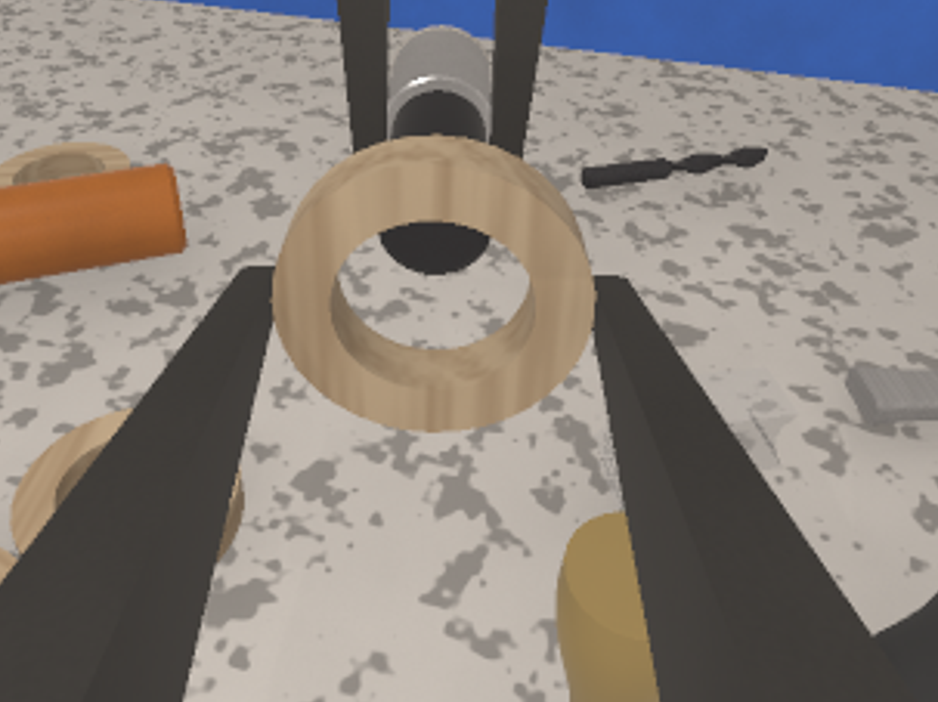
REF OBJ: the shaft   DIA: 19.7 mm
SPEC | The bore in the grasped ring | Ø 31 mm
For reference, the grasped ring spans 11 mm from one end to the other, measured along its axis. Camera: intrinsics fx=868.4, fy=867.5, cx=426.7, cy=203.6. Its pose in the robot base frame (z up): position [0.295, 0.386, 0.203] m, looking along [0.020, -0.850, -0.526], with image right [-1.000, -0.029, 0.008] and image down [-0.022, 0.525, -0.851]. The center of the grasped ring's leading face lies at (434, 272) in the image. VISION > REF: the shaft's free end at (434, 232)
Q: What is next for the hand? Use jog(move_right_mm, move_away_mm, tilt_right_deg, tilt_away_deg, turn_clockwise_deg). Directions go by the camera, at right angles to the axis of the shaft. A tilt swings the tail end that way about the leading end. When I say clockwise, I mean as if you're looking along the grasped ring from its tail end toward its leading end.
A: jog(-0.2, -3.0, 0, 0, 0)
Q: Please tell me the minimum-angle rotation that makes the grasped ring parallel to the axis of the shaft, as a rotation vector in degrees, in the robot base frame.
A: [0, 0, 0]
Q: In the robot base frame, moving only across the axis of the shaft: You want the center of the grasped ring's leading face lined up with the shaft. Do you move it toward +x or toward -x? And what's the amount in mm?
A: +x, 0.1 mm
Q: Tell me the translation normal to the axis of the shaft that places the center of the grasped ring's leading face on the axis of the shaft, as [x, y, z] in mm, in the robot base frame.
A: [0.1, -0.2, 3.0]
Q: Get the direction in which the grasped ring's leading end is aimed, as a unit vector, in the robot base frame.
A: [0.00, -1.00, -0.06]
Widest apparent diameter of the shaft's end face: 94 px
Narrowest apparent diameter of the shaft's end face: 81 px
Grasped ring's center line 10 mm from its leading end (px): (432, 308)
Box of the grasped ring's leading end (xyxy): [284, 135, 585, 389]
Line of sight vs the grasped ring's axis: 33°
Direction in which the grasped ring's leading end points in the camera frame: [0.03, -0.48, 0.88]
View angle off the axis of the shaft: 30°
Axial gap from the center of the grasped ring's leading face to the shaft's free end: 7.8 mm
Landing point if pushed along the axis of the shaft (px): (435, 247)
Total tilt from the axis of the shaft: 0°
